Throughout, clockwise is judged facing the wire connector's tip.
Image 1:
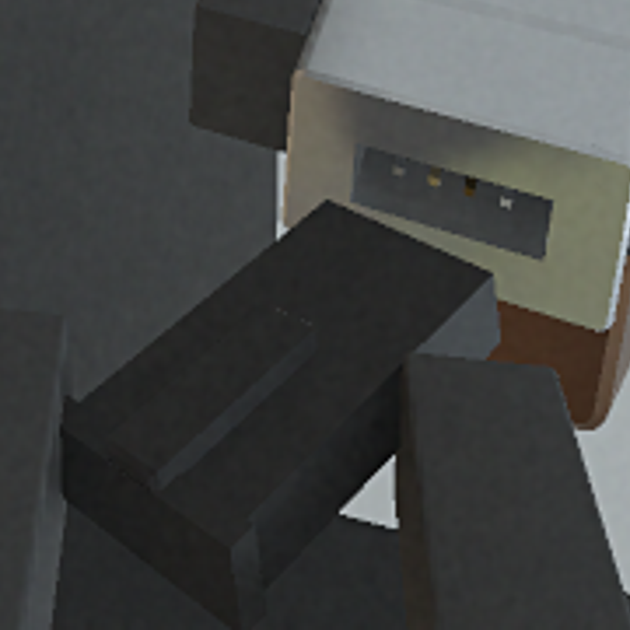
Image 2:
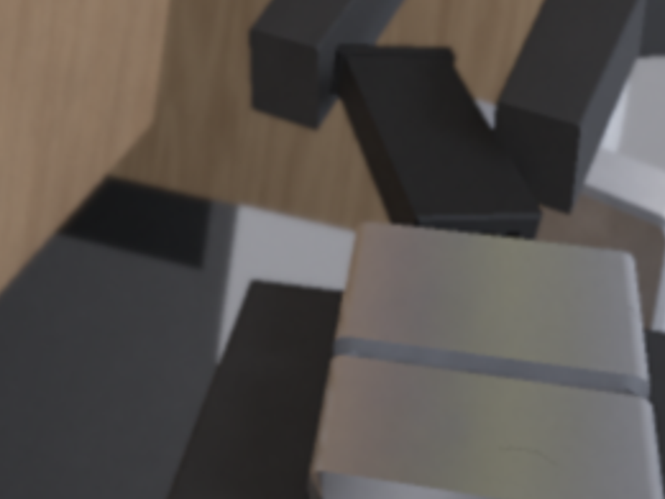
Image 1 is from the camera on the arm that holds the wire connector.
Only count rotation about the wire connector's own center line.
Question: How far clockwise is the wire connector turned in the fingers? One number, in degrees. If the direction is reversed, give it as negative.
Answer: +10.2
